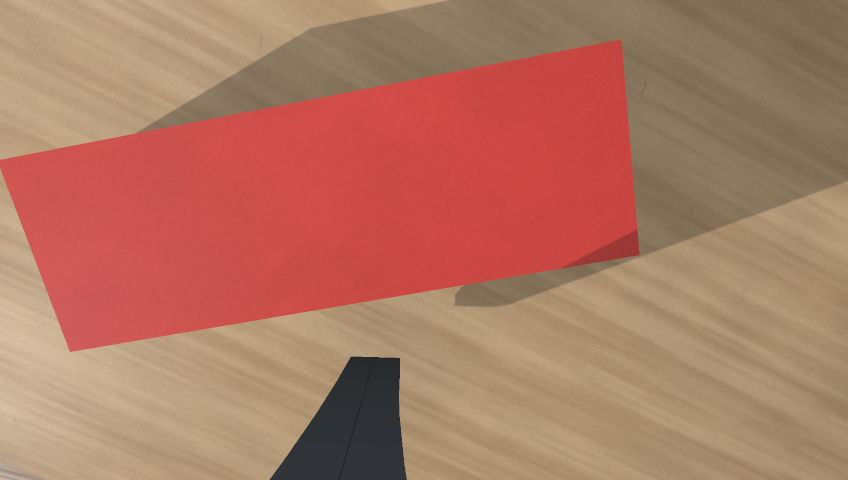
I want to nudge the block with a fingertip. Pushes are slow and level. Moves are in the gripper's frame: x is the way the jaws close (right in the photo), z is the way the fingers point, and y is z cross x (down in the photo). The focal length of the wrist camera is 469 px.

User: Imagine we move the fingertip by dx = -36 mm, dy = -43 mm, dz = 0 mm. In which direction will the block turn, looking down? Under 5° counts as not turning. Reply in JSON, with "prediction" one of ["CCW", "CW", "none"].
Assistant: {"prediction": "CW"}

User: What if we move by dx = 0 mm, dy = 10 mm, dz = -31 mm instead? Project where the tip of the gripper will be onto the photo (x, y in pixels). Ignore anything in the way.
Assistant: (360, 471)

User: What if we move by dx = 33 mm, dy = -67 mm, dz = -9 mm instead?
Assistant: (515, 122)

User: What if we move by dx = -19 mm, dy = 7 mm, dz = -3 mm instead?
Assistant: (308, 388)

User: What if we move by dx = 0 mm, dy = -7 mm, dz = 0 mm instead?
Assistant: (376, 341)

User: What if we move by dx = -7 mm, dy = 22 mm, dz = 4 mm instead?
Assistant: (354, 421)

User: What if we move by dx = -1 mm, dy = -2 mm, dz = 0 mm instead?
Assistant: (373, 357)
